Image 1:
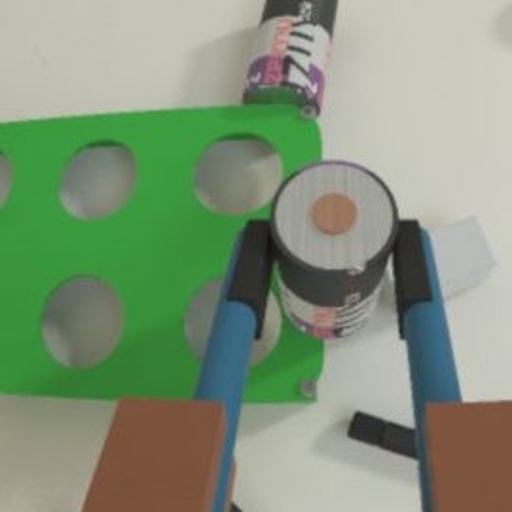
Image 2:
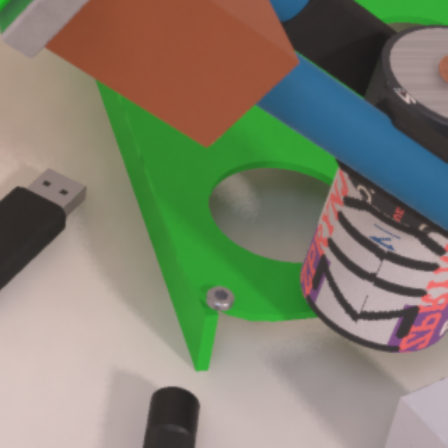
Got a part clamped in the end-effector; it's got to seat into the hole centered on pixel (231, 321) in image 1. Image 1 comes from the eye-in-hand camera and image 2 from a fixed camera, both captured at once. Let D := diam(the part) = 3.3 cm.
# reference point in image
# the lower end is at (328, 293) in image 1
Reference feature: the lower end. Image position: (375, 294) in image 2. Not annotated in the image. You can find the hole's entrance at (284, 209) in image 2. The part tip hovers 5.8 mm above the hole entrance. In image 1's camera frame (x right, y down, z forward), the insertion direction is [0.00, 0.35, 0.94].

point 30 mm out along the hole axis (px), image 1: (213, 301)
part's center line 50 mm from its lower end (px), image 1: (333, 232)
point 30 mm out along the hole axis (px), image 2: (305, 109)
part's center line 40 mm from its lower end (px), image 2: (433, 158)
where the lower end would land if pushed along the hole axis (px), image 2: (369, 313)
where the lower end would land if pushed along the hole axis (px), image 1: (329, 297)

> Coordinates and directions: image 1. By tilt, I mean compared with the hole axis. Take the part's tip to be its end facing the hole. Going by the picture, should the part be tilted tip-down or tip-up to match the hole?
tip-up

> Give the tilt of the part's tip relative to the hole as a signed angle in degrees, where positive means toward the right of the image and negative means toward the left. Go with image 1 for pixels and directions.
-3.1°

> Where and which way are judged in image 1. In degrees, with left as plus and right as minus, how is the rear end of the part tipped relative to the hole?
-3.1°

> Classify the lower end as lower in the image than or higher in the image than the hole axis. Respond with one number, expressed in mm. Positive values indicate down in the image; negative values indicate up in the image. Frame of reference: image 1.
-9

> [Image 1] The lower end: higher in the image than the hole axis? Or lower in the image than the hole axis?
higher
